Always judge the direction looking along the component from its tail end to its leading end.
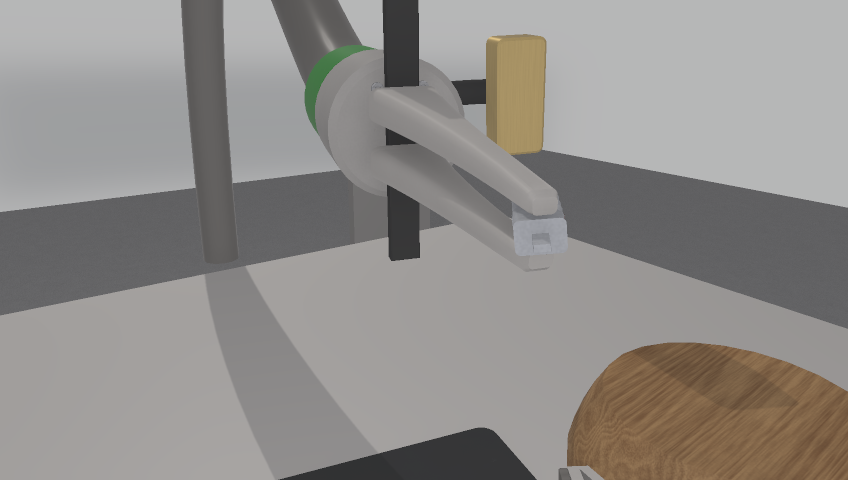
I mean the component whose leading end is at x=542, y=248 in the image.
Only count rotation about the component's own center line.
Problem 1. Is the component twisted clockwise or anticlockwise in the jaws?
clockwise
